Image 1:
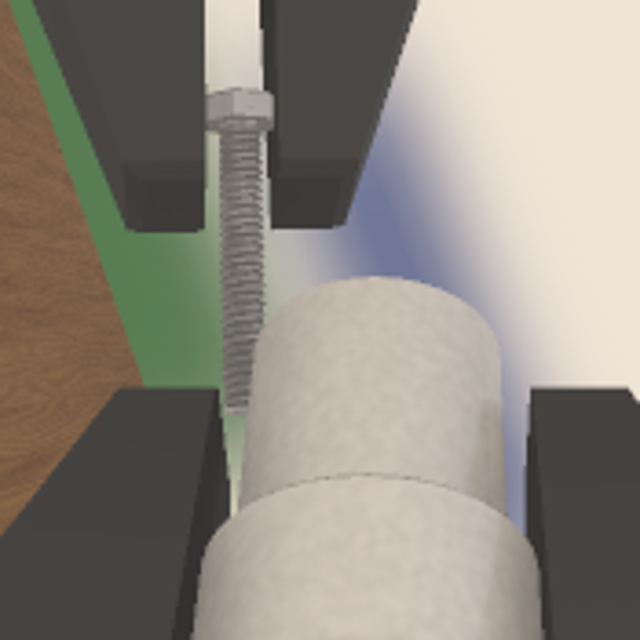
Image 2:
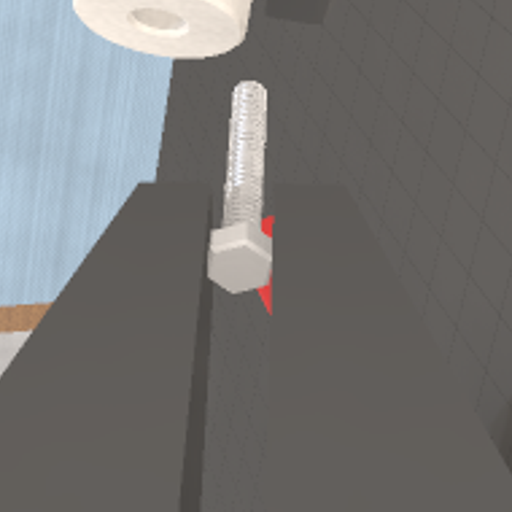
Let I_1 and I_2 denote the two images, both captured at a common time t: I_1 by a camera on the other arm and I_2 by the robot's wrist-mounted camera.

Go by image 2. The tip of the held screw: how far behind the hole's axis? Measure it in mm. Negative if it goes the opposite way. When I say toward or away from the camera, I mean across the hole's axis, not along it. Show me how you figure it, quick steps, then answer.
Image 2: tip at (249, 93), hole at (158, 23)
Image 1: tip at (244, 413), hole at (377, 355)
Let g be the gap along the axis, d the offset away from image 2's camera, and s the offset to the right in image 2
s ≈ 8.8 mm
In image 2 it looks 4.3 mm out along the axis: 0.92 g + 0.4 d - 0.02 s = 4.3
In image 1 it looks -3.8 mm out along the axis: 0.77 g - 0.64 d - 0.04 s = -3.8
Solving: g = 1.7 mm, d = 7.4 mm
Final answer: 7.4
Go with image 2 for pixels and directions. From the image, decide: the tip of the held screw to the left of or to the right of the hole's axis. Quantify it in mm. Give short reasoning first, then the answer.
Tip at (249, 93), hole at (158, 23)
Gap along the axis ≈ 1.7 mm
Pushed straight in, it lands at (253, 75)
Its miss has a component of 102.9 px to the right
Scale that way ≈ 11.68 px/mm
Offset = 102.9 / 11.68 = 8.8 mm
Final answer: right, 8.8 mm
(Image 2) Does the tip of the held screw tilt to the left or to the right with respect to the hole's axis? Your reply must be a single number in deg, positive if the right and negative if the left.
-2
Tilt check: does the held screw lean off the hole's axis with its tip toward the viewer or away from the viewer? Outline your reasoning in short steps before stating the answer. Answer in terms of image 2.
If it were straight, the held screw would be seen about 69° from end-on
It's seen about 36° from end-on
Its rear end leans 69 - 36 = 33° toward the viewer, so its tip points away from the viewer
Final answer: away
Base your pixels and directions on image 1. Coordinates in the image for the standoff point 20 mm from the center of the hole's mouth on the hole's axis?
(384, 131)
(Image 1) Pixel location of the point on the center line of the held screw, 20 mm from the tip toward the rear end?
(239, 110)
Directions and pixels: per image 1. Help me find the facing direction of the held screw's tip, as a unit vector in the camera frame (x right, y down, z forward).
[0.06, 0.94, -0.35]
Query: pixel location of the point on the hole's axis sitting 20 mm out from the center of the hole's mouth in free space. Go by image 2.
(104, 267)
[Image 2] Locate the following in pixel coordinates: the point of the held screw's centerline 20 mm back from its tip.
(239, 260)
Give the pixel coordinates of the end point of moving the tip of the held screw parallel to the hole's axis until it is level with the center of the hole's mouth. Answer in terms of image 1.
(242, 435)
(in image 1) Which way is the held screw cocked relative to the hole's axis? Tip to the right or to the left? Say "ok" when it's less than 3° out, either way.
right
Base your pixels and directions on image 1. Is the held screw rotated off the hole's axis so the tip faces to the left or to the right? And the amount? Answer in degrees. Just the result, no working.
right, 6°
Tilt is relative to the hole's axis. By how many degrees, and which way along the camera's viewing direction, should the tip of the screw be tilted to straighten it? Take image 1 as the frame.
32° toward the camera
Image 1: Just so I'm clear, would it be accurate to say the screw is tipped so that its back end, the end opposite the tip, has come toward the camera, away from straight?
Yes
